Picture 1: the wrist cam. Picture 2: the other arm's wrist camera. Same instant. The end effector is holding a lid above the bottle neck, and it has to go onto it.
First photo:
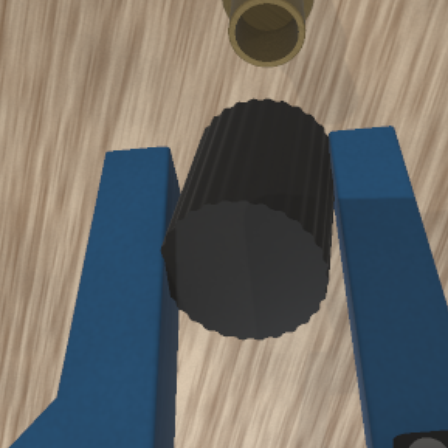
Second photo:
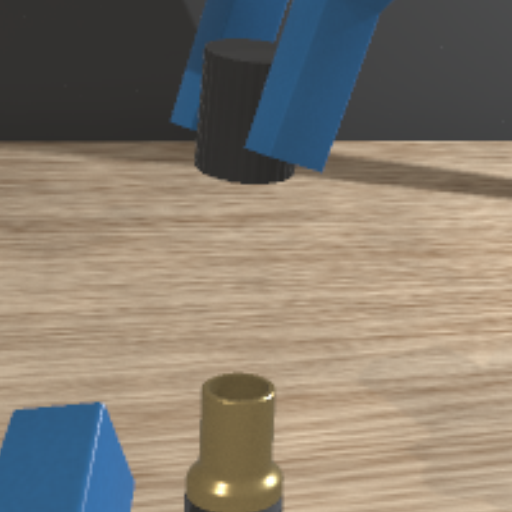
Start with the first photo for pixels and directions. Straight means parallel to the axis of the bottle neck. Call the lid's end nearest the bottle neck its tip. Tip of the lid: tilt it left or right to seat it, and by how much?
Left by 6°
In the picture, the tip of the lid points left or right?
right
